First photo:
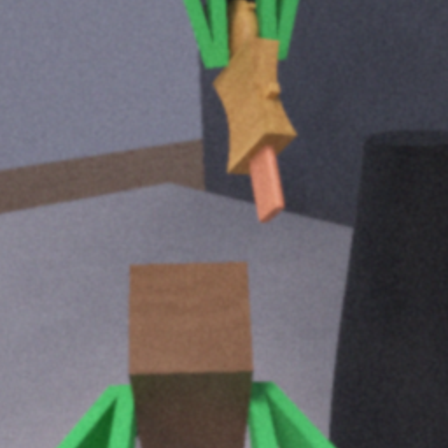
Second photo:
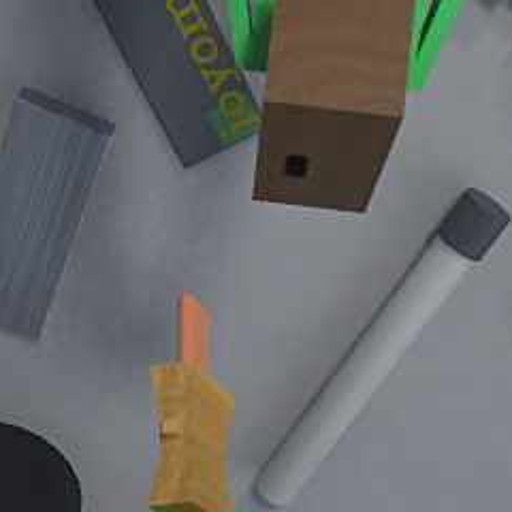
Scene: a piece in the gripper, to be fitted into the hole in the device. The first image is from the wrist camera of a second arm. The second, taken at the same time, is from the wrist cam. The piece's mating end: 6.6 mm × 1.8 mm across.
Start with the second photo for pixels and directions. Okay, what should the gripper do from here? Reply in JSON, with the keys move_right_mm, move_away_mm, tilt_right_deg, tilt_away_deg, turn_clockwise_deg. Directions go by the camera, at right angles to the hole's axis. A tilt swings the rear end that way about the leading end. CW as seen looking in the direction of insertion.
{"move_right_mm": 10.7, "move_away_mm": 0.0, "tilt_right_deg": -7, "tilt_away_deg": 11, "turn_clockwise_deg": 23}

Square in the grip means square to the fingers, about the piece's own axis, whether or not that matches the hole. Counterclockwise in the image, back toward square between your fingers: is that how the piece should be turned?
No

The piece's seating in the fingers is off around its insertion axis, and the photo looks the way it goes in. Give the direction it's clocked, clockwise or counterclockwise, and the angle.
counterclockwise, 23°
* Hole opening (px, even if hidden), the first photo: (208, 324)
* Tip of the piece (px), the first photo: (271, 214)
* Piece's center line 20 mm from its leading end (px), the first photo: (252, 103)
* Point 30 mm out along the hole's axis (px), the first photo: (203, 162)
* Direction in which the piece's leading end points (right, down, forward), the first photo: [0.15, 0.95, -0.26]
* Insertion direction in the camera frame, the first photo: [0.03, 0.89, -0.45]
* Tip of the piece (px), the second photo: (193, 305)
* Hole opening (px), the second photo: (295, 166)
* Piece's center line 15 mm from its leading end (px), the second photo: (193, 418)
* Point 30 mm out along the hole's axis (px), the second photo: (269, 399)
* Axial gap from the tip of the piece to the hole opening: 19.3 mm
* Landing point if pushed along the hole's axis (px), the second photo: (211, 156)
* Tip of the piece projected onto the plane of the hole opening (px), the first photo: (279, 322)
